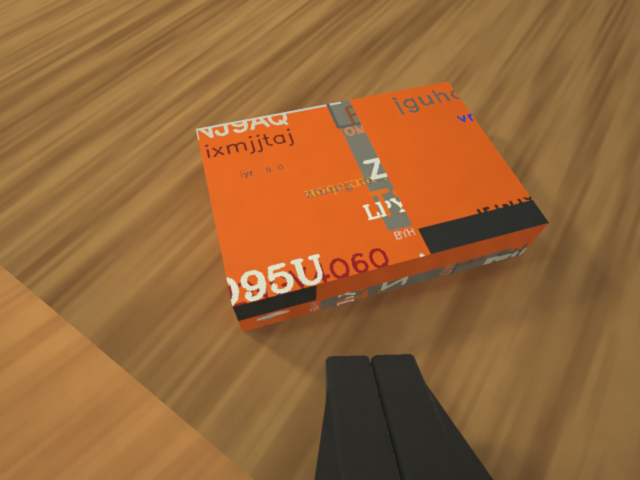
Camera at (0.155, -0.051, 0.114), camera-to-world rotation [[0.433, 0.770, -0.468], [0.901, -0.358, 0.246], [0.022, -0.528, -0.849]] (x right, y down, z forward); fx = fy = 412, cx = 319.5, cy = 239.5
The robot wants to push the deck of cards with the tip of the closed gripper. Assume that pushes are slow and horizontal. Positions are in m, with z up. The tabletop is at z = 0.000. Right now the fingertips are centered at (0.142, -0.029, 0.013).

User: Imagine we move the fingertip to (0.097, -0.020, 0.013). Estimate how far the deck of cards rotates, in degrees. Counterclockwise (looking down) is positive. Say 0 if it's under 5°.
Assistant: -18

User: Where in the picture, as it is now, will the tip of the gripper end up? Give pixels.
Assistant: (321, 229)

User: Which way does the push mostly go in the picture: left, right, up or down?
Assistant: up

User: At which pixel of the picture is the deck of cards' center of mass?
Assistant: (357, 191)

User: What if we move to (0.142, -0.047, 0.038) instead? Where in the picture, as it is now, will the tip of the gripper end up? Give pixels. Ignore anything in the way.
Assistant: (298, 401)
